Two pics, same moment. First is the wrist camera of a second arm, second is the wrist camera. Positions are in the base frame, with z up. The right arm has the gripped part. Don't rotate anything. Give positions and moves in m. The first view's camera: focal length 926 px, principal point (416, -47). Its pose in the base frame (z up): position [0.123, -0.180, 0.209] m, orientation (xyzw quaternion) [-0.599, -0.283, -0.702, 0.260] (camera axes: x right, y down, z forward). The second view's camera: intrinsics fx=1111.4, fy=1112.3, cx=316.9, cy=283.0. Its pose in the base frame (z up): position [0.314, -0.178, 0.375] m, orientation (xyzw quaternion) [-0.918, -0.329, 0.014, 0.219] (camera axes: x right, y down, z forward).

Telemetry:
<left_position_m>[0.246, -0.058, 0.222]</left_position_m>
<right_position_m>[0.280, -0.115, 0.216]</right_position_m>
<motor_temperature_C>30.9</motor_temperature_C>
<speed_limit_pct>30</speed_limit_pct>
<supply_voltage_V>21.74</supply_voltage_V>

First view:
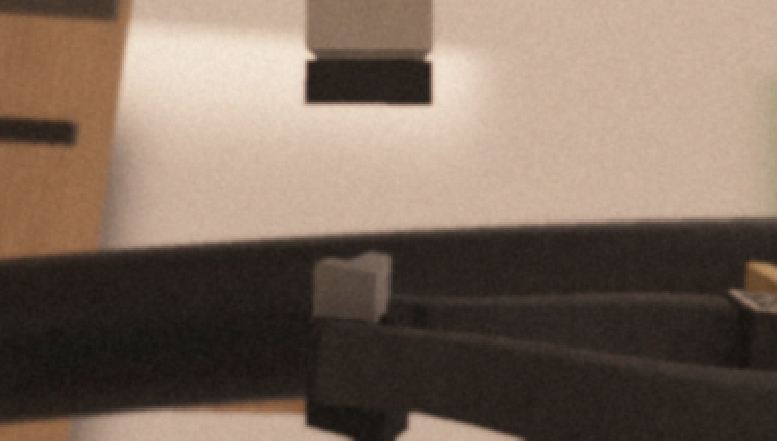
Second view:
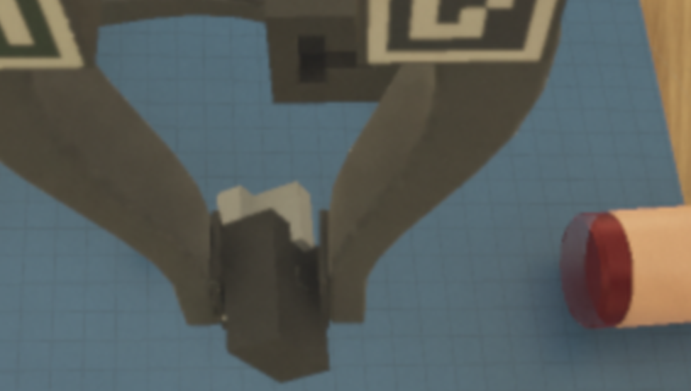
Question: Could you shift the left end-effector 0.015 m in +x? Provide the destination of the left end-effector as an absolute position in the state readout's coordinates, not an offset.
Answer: [0.261, -0.058, 0.222]
